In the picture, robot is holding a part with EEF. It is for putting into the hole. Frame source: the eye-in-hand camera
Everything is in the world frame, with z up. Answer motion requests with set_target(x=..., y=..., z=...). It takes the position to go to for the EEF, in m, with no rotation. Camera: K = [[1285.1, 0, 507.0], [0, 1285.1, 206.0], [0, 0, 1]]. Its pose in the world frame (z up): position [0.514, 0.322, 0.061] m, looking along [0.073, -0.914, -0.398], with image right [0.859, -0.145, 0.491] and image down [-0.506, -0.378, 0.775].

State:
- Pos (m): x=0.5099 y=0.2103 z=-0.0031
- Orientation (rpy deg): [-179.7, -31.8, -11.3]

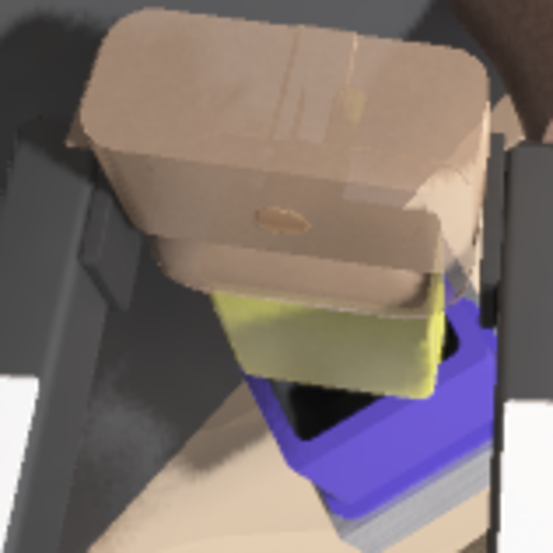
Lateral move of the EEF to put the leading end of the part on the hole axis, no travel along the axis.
set_target(x=0.5101, y=0.2103, z=-0.0053)
